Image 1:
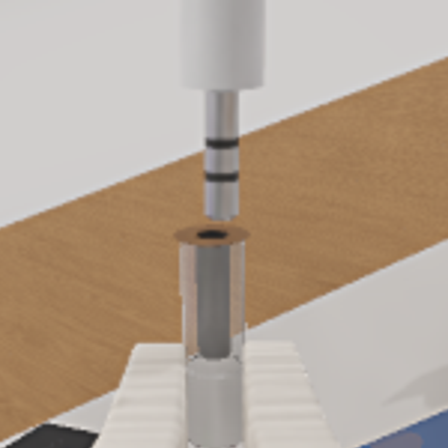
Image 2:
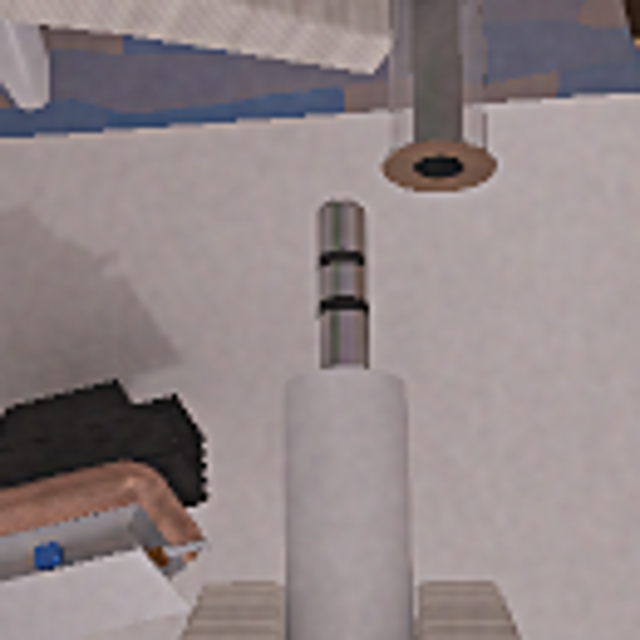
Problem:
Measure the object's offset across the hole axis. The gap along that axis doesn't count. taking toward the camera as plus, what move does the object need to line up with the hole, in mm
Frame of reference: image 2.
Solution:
-1.7 mm

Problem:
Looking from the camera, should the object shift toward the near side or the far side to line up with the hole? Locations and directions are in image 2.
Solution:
Far side

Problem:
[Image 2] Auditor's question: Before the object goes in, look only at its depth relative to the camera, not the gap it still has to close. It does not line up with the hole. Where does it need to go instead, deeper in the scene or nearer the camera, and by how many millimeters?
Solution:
Deeper in the scene, 1.7 mm

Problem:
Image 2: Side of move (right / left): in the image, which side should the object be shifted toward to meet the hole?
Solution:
Right

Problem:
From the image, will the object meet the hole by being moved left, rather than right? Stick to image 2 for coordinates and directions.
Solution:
No

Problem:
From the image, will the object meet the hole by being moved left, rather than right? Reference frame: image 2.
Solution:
No
